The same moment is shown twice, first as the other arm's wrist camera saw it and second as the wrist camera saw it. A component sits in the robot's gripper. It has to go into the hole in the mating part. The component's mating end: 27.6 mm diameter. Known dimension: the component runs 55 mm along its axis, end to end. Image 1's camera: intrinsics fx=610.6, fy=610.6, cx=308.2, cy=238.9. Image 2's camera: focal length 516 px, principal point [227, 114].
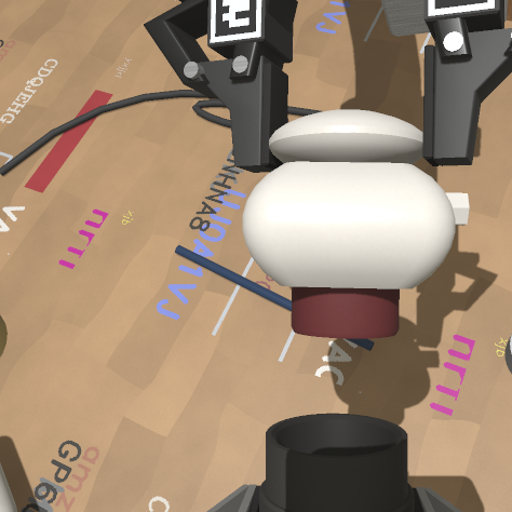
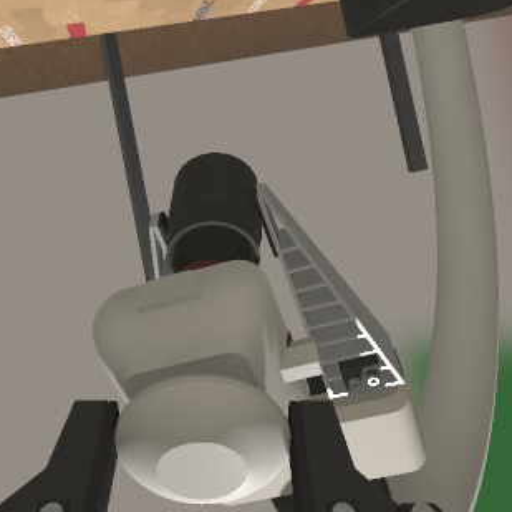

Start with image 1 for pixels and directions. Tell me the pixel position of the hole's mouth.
[336, 433]
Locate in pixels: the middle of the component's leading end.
[344, 332]
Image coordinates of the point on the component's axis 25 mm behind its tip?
[346, 234]
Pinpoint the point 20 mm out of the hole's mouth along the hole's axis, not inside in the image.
[336, 351]
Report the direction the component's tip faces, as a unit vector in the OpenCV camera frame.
[-0.02, 1.00, -0.04]
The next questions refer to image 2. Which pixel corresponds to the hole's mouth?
[212, 259]
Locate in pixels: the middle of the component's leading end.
[209, 292]
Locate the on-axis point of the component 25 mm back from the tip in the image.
[206, 358]
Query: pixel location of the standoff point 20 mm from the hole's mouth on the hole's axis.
[211, 301]
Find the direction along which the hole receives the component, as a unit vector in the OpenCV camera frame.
[0.01, -0.44, 0.90]
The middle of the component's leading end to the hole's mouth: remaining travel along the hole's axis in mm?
24 mm
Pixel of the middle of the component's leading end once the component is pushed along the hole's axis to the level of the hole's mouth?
[211, 243]
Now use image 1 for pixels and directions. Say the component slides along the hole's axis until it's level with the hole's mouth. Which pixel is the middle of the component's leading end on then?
[344, 424]
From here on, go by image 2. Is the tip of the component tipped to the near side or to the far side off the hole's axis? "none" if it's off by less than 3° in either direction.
none
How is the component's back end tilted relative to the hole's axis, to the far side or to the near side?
Near side
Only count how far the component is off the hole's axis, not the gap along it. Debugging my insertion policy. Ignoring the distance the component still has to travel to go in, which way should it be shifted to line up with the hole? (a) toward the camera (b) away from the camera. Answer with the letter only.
b
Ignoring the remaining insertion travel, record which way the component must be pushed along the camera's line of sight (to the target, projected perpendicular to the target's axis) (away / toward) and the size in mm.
Away, 7 mm
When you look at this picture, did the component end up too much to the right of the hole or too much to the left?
left
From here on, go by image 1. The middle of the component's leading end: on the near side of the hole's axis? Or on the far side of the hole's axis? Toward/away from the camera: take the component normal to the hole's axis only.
Far side
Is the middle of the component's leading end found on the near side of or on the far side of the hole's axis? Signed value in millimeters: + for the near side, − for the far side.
-7
